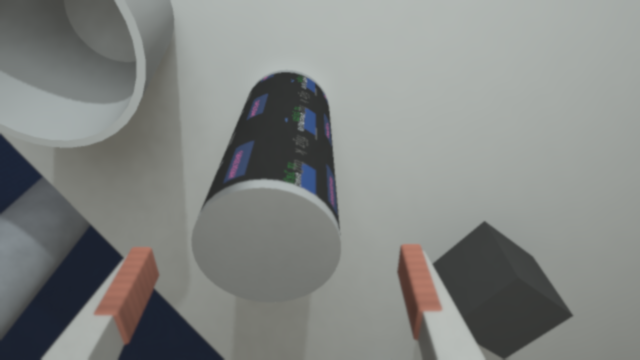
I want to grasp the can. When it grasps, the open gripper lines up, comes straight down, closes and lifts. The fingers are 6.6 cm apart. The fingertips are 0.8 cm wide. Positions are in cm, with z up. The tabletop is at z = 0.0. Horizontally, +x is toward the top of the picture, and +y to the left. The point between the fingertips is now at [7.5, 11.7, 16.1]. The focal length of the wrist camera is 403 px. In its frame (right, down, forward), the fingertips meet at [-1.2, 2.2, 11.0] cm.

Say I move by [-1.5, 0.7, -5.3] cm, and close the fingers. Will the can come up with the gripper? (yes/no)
yes

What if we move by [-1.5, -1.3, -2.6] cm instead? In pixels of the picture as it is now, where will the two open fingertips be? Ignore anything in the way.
[228, 241] and [418, 239]

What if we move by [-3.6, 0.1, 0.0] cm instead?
[177, 346] and [383, 343]
